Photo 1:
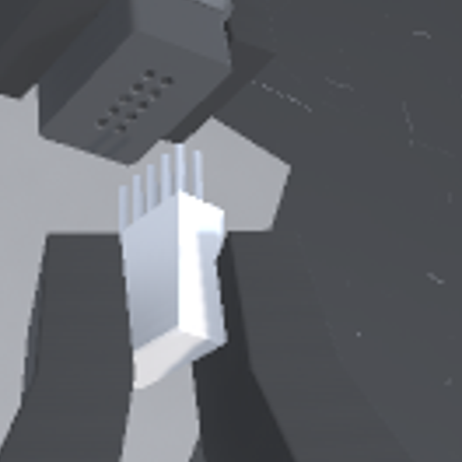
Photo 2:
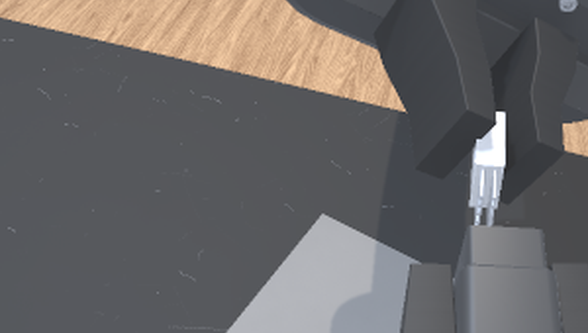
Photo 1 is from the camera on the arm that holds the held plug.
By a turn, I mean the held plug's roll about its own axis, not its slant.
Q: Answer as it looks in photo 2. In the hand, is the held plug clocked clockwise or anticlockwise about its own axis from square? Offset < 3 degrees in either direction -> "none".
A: Anticlockwise

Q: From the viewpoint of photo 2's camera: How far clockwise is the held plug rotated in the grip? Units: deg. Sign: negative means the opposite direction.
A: -29.0

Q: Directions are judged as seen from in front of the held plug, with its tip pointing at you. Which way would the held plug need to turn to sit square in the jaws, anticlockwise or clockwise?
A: Clockwise

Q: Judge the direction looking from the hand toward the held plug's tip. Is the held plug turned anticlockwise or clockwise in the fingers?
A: Clockwise
